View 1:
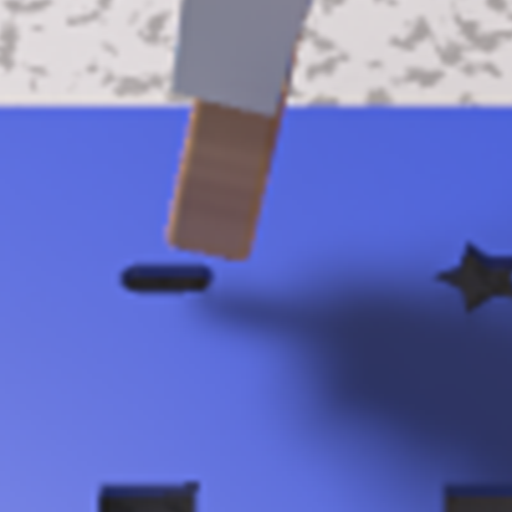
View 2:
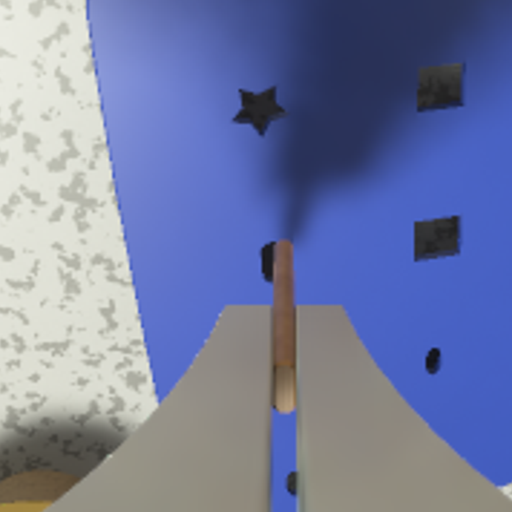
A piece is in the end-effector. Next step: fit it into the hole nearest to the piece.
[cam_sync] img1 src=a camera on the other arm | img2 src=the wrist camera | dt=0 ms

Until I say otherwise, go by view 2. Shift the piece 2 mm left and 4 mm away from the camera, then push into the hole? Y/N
No. Swing the piece's back end 6° right and 13° away from the camera, pivoting on its tip. Roll it 5° counterclockwise, as seen from its back end. Then make that move, and push it straight in.

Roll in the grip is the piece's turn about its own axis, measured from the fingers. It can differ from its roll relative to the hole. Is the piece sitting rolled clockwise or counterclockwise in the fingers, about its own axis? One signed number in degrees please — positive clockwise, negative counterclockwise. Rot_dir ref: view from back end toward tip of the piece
0
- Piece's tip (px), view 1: (207, 248)
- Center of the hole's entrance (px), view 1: (166, 278)
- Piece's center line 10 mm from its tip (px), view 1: (226, 160)
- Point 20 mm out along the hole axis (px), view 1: (151, 118)
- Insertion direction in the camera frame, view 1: [-0.04, 0.70, 0.72]
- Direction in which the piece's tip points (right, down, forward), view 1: [-0.25, 0.77, 0.59]
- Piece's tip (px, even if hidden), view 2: (283, 260)
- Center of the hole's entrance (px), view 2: (272, 262)
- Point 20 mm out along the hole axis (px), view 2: (291, 341)
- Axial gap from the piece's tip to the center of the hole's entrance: 5 mm
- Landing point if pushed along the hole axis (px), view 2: (279, 242)
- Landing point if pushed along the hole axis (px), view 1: (210, 288)
